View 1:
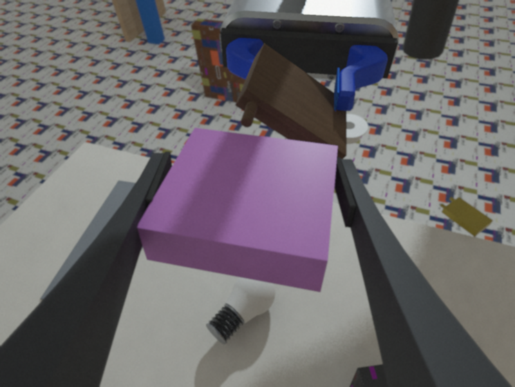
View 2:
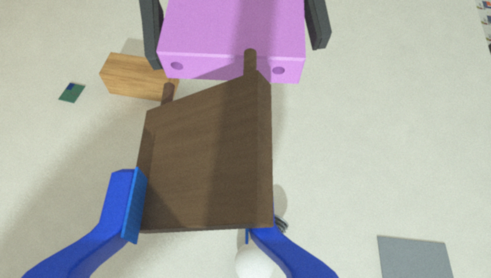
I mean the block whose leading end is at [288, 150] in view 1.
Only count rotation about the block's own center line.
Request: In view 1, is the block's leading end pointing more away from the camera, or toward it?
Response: toward

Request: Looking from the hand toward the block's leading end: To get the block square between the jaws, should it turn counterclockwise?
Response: no

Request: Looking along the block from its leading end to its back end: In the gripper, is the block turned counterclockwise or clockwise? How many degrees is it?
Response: 32° clockwise

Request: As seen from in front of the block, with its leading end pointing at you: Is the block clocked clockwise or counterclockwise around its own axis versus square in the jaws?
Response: clockwise

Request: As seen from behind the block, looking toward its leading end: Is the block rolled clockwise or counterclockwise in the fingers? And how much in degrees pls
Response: 32° counterclockwise
